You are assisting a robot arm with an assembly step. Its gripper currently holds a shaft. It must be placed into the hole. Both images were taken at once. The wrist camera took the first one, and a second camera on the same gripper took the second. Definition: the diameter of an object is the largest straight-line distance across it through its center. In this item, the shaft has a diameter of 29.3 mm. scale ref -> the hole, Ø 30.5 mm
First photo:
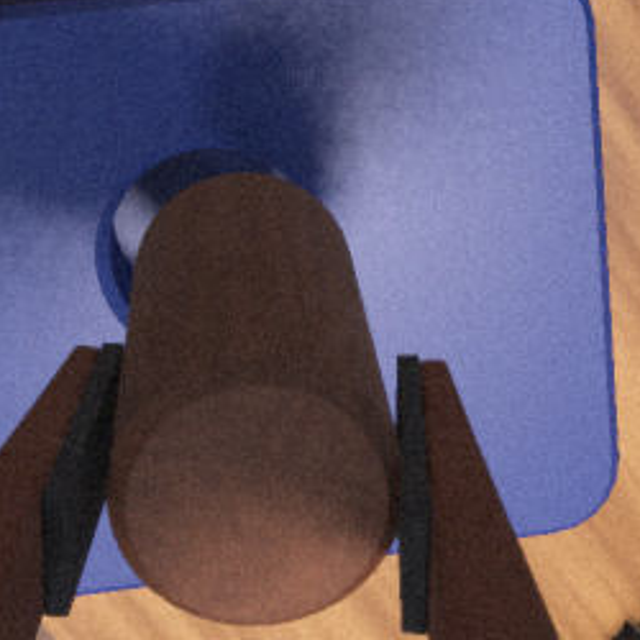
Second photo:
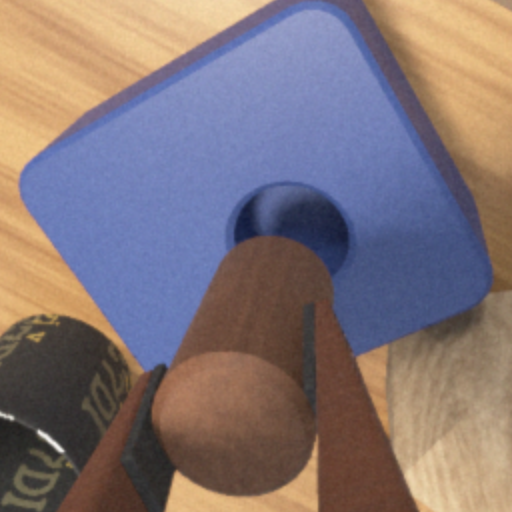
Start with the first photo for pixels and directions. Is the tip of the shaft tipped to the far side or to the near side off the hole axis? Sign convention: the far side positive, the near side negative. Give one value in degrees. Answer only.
-4.1
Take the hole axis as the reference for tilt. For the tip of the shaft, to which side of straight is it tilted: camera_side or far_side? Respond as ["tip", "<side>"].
["tip", "camera_side"]
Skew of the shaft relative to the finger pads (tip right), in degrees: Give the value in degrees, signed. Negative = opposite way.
-6.1
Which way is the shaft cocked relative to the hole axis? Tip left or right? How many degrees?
Right, 2.7 deg
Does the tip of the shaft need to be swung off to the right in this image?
No.
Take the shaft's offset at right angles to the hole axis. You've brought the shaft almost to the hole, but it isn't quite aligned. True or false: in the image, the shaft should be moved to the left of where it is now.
True
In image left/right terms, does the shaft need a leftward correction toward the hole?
Yes
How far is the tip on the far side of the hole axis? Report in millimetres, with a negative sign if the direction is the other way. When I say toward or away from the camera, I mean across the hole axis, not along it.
-2.2
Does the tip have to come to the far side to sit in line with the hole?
Yes
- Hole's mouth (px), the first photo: [212, 252]
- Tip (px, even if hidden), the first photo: [243, 270]
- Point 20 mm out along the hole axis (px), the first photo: [218, 297]
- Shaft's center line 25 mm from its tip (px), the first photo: [248, 353]
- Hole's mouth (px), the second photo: [290, 242]
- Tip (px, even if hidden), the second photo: [274, 289]
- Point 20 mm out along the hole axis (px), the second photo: [280, 281]
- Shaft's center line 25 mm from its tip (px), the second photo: [258, 340]
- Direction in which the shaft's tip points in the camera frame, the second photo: [0.15, -0.27, 0.95]
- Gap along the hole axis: 17.2 mm
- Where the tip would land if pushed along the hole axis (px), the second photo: [282, 255]
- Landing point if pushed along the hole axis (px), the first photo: [236, 233]
